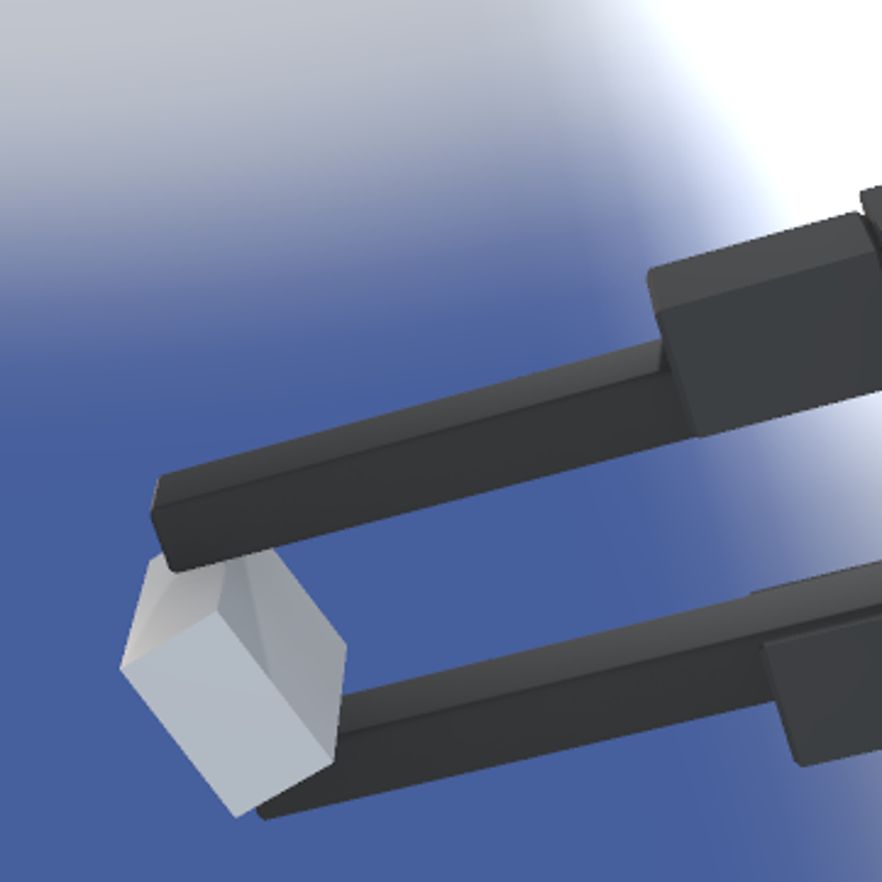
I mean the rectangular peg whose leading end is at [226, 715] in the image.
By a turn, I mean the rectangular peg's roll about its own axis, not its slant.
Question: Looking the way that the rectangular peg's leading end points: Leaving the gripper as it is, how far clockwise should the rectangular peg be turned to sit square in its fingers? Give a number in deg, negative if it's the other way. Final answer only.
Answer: -18
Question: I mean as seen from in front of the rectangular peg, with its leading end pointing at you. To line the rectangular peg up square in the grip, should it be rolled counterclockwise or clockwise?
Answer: Clockwise
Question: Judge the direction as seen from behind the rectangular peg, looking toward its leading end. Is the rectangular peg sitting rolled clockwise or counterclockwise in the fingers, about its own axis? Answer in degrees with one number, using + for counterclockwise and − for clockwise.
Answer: -18
